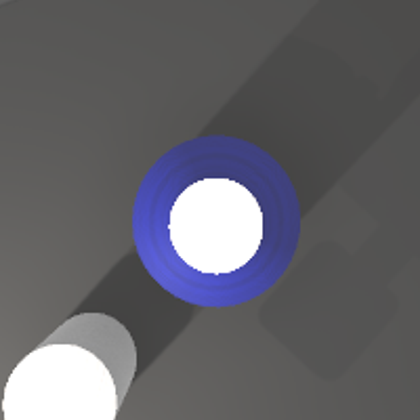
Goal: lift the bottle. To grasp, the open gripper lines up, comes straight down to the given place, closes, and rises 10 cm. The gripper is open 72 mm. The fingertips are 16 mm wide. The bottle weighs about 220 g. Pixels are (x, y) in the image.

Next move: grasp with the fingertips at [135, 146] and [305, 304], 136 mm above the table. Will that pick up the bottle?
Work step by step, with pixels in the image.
Way in: clear.
The fingers overlap it by 13 mm from their tips.
Width at the pads: 27 mm
Once gripped, the pads press on it head-on.
Weight: about 220 g
Center of mass: [216, 216], 1 mm horizontally from the middle of where it's gripped
The pads can hold that.
Answer: Yes.
